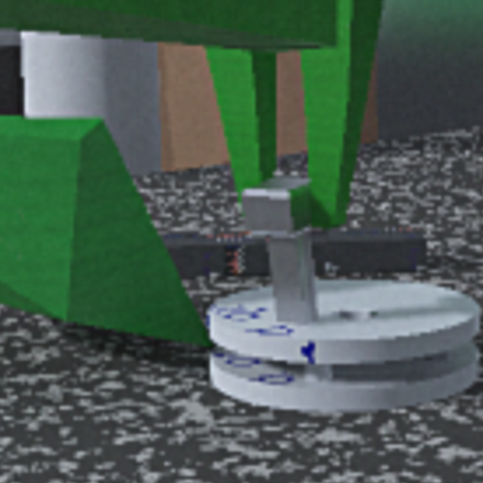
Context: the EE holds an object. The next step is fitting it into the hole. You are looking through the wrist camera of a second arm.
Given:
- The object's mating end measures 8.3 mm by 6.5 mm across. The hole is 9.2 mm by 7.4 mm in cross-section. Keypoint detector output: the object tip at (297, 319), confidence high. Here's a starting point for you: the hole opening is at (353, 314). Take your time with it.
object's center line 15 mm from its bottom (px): (289, 246)
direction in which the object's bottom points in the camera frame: [0.12, 0.96, 0.27]
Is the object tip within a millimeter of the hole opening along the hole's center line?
yes
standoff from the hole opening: 0.5 mm
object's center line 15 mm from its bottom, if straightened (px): (295, 244)
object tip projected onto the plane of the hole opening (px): (297, 321)
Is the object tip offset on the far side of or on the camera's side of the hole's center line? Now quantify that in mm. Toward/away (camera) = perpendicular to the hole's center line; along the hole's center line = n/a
Can't tell exactly from this view: somewhere between 15.0 mm to the camera's side and 2.0 mm to the camera's side. I'd look again from closer, or from another side.
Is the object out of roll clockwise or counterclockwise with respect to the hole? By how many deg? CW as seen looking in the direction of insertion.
Hard to tell from this view: probably between 15° counterclockwise and 54° counterclockwise. A closer look or another angle would help.
